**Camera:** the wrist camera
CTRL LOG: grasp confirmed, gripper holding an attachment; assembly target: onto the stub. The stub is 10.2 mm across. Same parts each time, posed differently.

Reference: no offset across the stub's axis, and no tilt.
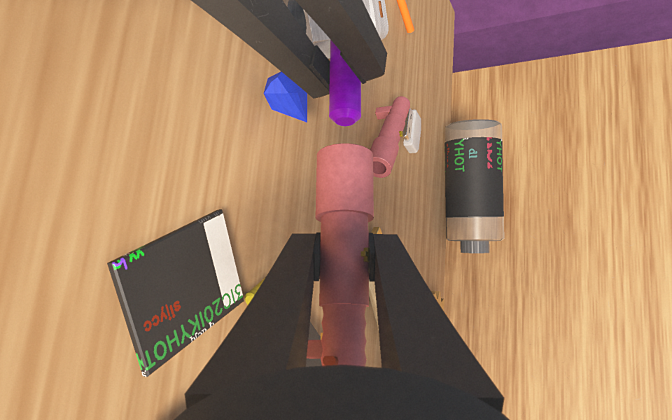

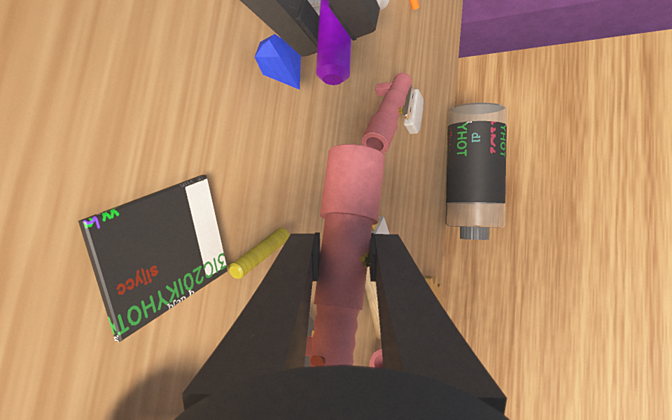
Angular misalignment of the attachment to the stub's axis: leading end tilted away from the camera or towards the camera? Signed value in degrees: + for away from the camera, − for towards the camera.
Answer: -3

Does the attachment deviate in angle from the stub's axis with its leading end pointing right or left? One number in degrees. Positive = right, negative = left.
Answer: 5

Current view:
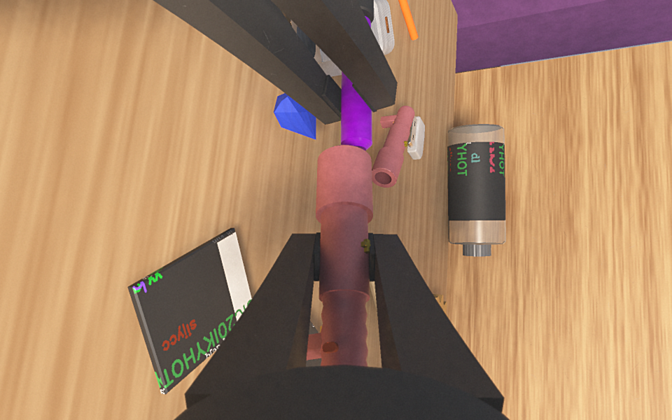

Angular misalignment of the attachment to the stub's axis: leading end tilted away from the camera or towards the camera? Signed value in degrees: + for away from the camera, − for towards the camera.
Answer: 14

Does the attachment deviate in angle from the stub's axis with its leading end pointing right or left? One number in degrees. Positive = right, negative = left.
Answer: 0

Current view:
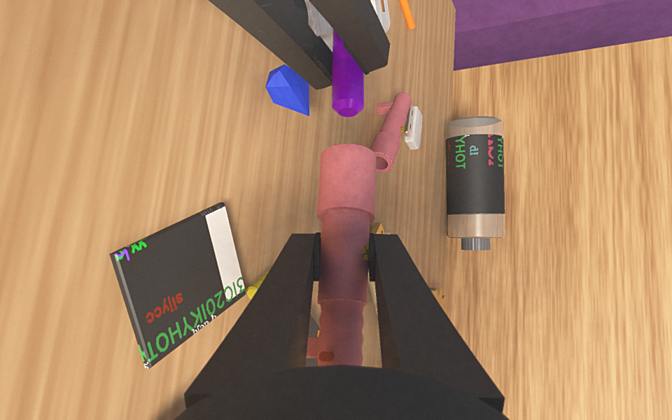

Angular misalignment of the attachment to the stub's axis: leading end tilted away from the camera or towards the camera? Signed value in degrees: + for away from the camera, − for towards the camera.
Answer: 4

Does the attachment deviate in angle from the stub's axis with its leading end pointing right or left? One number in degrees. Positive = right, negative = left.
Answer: 2

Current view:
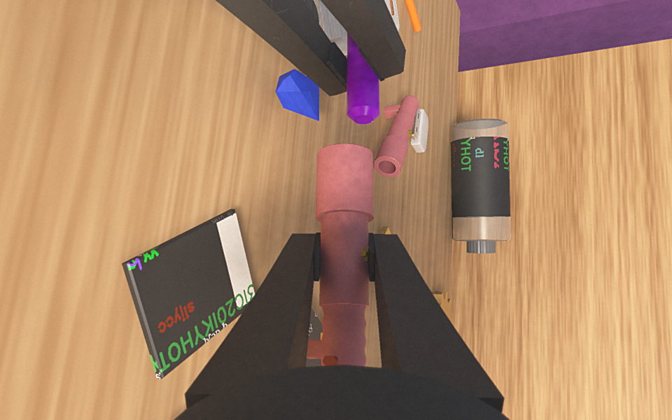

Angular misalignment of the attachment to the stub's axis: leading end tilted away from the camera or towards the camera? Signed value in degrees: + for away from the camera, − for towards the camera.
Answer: 0

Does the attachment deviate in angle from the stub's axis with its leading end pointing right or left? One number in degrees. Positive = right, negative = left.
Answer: 0

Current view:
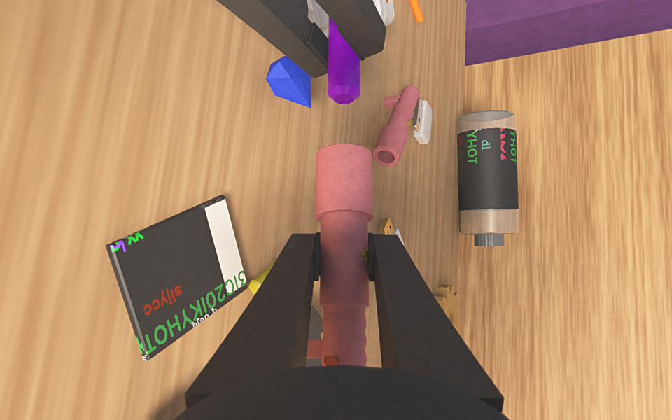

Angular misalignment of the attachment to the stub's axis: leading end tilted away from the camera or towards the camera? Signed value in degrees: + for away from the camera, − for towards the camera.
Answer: 0

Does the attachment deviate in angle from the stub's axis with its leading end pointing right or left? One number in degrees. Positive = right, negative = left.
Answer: 0

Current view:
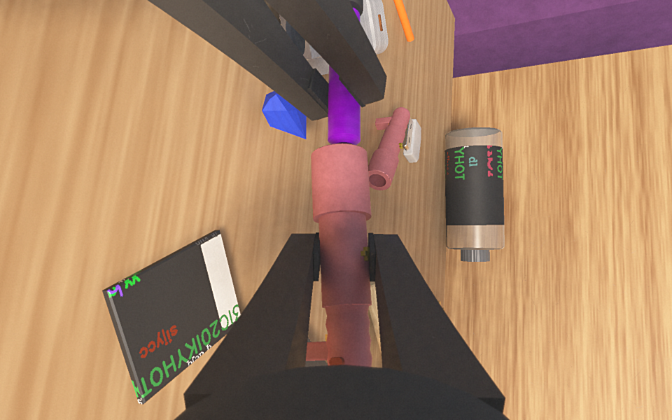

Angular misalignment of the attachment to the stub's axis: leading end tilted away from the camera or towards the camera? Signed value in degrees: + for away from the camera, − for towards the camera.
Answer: -1

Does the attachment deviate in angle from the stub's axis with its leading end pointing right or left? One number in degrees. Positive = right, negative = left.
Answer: -3

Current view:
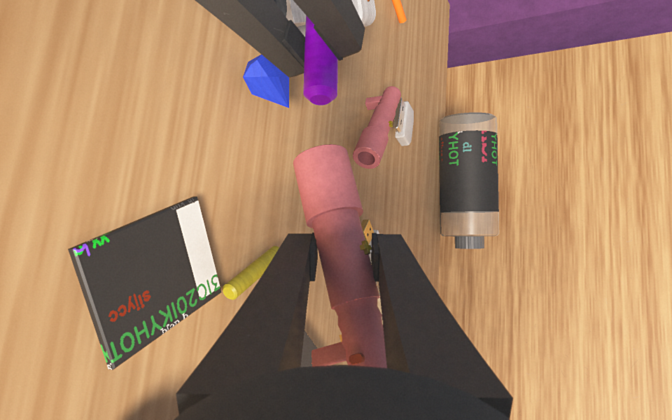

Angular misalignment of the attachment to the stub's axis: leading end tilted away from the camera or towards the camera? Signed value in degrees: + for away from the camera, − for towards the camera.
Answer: 3

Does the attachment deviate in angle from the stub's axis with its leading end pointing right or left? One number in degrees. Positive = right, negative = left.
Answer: -14
